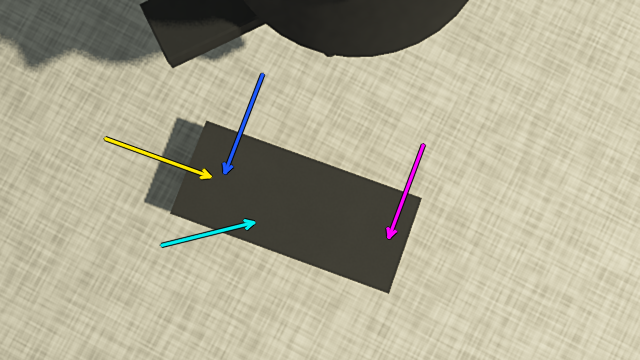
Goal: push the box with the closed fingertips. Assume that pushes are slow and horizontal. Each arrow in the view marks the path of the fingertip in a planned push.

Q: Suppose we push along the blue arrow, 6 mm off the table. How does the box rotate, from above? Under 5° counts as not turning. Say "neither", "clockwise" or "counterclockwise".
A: counterclockwise

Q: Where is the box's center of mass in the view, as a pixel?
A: [297, 208]
